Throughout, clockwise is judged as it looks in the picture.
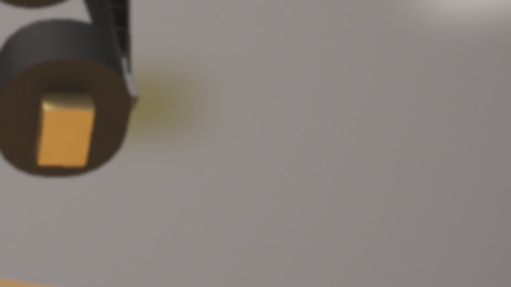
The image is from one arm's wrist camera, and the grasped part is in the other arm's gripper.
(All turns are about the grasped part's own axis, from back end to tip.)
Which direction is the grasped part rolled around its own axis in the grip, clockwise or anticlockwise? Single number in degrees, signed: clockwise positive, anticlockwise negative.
-11.7
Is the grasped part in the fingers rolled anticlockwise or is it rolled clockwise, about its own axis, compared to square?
anticlockwise
